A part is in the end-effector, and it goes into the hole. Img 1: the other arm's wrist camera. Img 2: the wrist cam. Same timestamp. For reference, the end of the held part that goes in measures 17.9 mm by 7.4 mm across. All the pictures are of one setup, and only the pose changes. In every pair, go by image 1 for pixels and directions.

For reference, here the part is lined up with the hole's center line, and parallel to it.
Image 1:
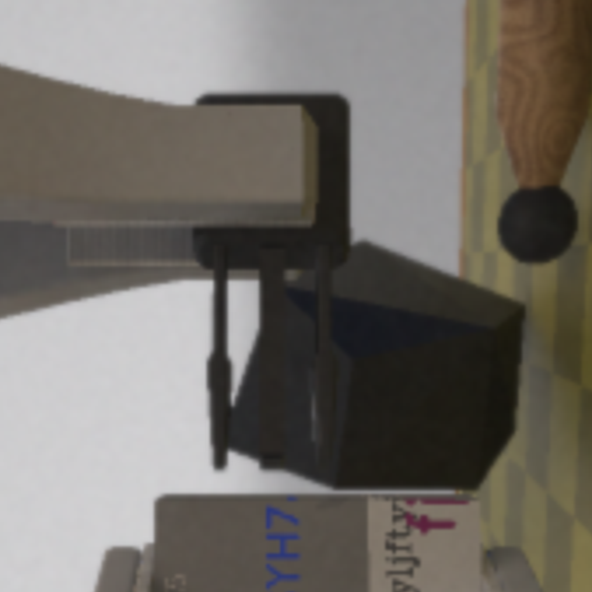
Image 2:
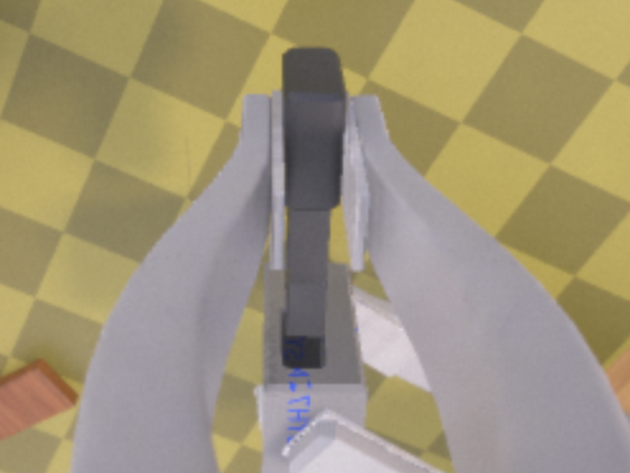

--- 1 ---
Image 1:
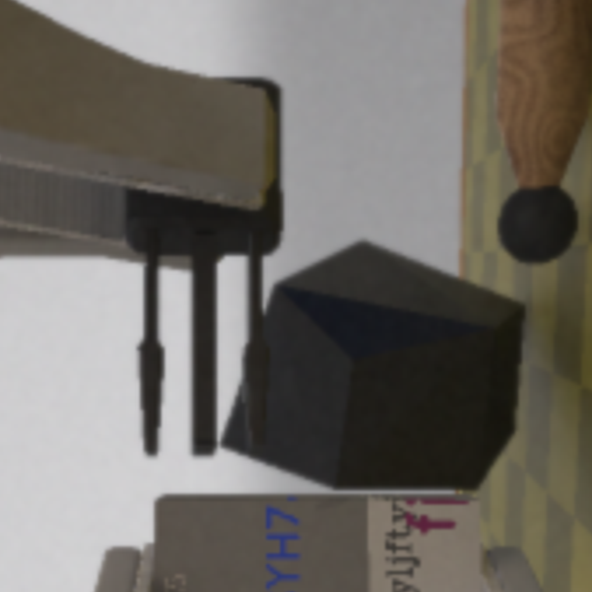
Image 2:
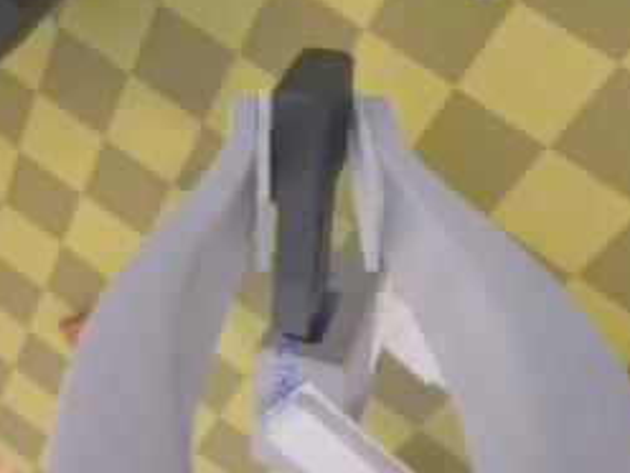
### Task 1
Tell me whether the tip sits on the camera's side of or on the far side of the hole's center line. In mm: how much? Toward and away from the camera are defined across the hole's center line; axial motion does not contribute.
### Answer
0.2 mm to the far side

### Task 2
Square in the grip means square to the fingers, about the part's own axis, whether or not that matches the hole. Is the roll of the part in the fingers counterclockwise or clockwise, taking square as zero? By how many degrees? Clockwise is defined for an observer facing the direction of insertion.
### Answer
17 degrees clockwise

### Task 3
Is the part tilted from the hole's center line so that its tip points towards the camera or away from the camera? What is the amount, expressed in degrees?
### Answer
1 degree away

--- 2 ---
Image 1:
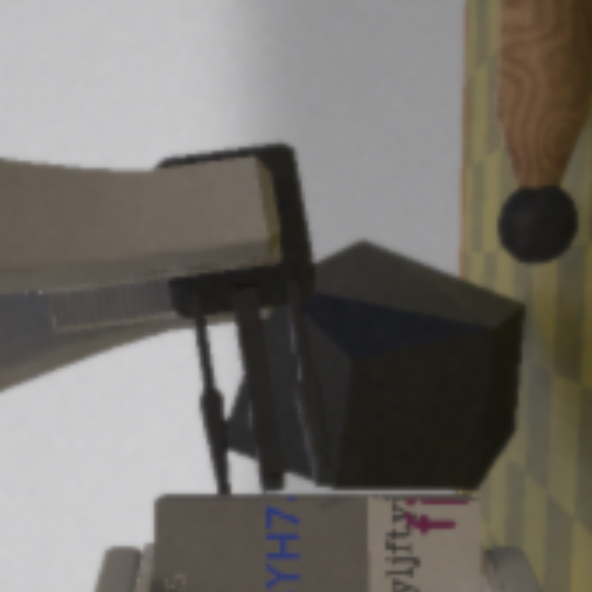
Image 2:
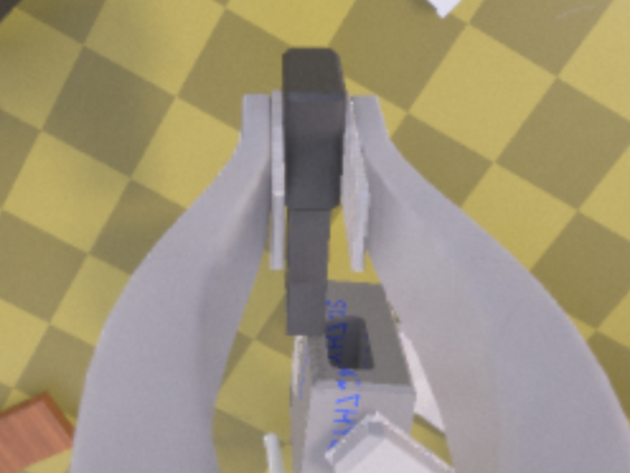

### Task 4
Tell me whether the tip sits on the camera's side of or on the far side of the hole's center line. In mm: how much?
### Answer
9.6 mm to the far side

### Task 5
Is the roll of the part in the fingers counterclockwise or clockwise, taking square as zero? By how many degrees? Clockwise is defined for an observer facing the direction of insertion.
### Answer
0 degrees

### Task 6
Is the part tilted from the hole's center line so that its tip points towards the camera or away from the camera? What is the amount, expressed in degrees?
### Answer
4 degrees towards

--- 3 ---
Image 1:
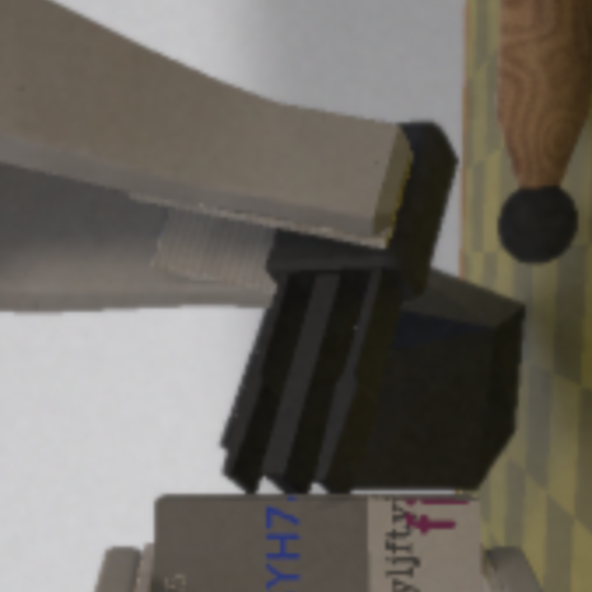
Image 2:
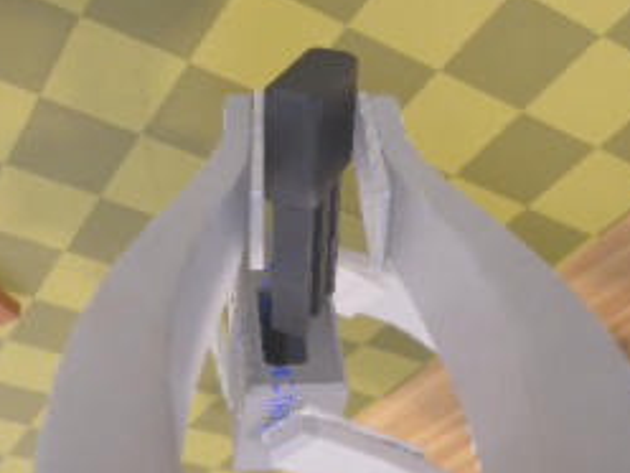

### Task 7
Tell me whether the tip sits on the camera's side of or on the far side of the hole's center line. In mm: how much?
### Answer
4.4 mm to the camera's side

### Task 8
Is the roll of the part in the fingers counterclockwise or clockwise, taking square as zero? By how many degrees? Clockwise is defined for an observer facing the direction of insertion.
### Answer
24 degrees clockwise

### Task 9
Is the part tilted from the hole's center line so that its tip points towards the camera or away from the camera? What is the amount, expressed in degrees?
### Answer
4 degrees towards

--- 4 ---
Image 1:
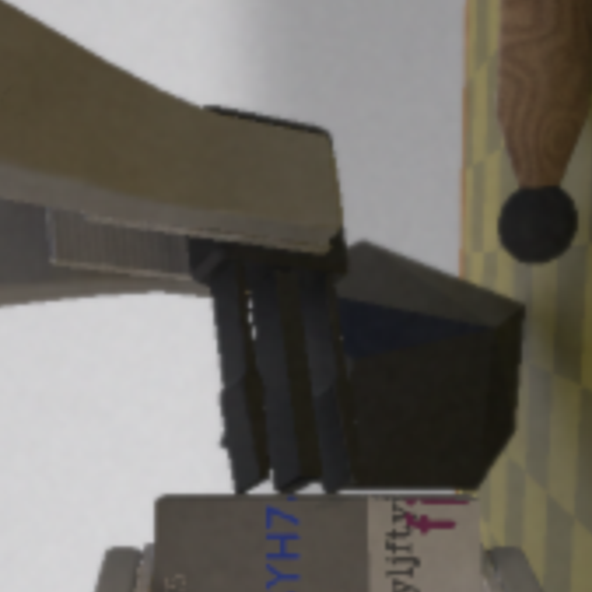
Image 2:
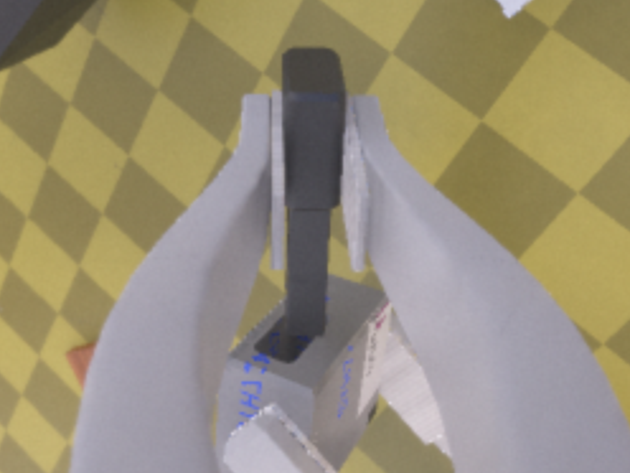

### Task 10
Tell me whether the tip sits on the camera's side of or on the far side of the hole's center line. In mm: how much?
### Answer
0.1 mm to the camera's side

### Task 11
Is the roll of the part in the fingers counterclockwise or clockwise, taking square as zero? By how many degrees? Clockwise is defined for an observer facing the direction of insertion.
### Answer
0 degrees

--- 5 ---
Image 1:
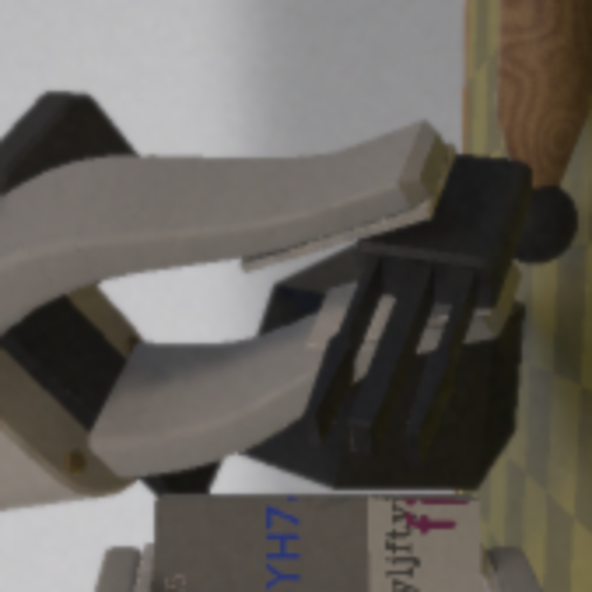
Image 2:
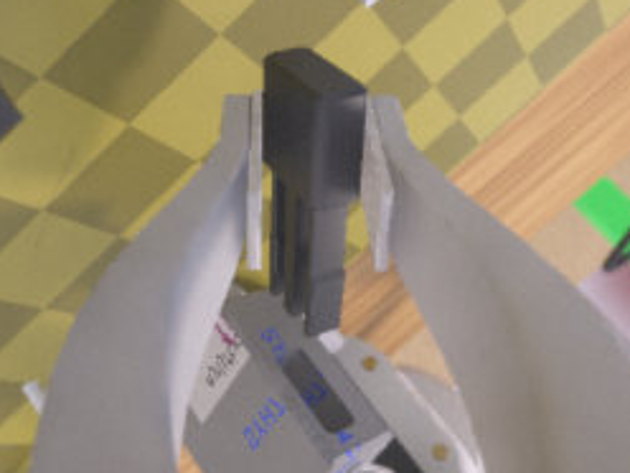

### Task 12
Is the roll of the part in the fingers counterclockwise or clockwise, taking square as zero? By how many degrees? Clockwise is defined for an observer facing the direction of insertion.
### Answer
27 degrees counterclockwise

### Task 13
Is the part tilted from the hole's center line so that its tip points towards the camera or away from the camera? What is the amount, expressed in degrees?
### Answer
19 degrees towards
